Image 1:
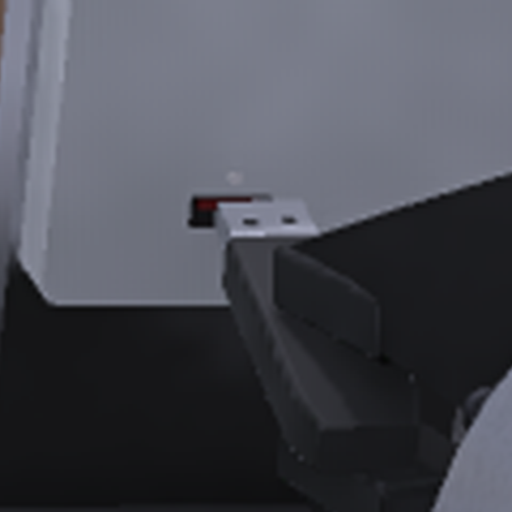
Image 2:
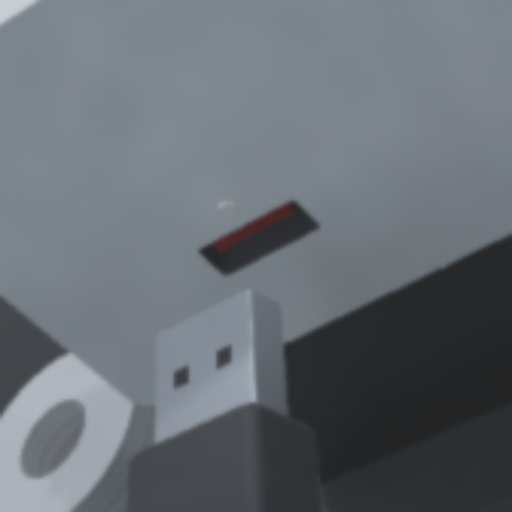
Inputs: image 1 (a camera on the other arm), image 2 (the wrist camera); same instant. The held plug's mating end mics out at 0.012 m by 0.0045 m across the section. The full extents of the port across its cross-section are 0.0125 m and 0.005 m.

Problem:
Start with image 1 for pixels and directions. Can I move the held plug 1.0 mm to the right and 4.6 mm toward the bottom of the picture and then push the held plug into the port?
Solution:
No. Swing the held plug's tail end 5 deg to the right and 11 deg toward the top of the picture, pivoting on its tip. Twist it 6 deg clockwise, as seen from its tail end. Then make that move, and guide it straight in.
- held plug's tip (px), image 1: (258, 213)
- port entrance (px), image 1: (230, 212)
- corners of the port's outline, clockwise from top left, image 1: (191, 195), (273, 196), (269, 228), (187, 227)
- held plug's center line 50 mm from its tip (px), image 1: (361, 435)
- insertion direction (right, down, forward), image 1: [-0.12, -0.28, 0.95]
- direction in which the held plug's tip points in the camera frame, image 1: [-0.03, -0.46, 0.89]
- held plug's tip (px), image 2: (217, 318)
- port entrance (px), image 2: (258, 239)
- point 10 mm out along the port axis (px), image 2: (257, 313)
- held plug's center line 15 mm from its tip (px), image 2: (221, 476)
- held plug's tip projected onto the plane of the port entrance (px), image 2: (222, 218)
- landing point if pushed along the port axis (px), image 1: (226, 182)

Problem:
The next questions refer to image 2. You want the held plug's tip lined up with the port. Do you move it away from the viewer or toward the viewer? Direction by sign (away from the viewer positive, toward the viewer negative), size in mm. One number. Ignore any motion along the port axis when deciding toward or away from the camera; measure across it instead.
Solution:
2.8

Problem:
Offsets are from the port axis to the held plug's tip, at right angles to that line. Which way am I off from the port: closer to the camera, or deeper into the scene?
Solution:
Closer to the camera.
